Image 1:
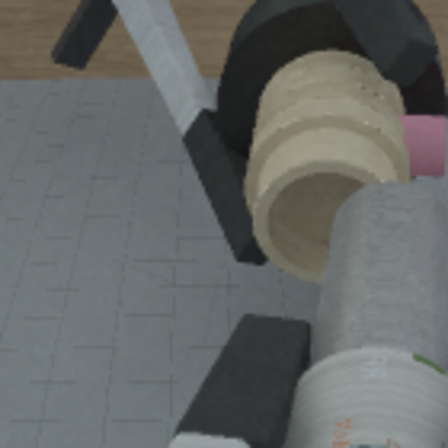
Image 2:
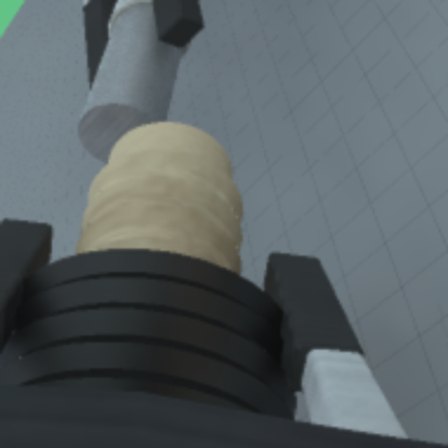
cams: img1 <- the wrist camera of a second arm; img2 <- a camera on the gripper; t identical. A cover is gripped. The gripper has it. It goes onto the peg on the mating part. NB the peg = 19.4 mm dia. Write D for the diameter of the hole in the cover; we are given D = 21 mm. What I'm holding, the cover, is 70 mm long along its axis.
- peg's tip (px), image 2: (119, 136)

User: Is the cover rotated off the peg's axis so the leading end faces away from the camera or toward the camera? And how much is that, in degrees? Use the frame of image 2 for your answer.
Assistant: 4 degrees away

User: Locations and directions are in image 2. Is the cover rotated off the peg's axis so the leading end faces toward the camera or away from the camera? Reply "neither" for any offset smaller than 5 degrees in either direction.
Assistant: neither
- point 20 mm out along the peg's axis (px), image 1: (398, 172)
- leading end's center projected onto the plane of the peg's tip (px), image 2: (178, 127)
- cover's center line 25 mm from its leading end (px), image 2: (158, 258)

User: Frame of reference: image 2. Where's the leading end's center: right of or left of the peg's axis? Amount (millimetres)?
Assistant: 12.5 mm right

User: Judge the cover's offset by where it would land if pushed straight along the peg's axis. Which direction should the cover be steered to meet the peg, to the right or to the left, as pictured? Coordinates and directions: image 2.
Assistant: It should be steered to the left.

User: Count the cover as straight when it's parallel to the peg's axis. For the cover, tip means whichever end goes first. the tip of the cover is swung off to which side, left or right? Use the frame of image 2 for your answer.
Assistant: left

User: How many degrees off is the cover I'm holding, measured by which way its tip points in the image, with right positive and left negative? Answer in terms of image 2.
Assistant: -2°
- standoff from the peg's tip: 13.8 mm
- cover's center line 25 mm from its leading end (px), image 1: (329, 156)
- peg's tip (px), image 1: (393, 234)
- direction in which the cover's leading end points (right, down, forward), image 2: [0.05, -0.75, 0.66]
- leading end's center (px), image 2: (170, 170)
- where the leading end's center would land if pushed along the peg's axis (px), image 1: (318, 269)

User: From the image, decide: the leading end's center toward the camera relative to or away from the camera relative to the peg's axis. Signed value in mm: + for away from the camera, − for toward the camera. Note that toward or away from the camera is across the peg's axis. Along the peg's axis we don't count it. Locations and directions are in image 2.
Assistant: -6.9

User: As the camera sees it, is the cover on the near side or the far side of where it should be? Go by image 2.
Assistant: the near side
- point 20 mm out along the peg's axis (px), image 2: (101, 199)
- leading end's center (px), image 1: (326, 224)

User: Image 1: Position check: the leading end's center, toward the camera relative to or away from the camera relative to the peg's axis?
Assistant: away

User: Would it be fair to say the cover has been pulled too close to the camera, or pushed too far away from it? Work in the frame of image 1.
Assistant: pushed

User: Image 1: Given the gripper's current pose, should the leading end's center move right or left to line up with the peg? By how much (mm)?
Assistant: 11.2 mm right

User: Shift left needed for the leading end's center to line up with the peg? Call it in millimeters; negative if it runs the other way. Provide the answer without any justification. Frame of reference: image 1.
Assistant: -11.2
